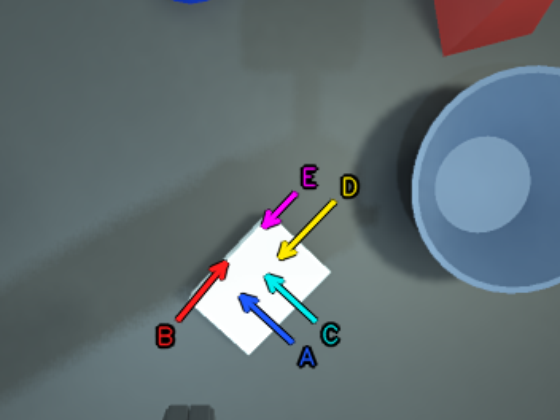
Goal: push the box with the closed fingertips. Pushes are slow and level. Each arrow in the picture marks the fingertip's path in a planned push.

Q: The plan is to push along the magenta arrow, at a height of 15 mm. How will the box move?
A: It slides, and turns counterclockwise by about 15° (seen from above).
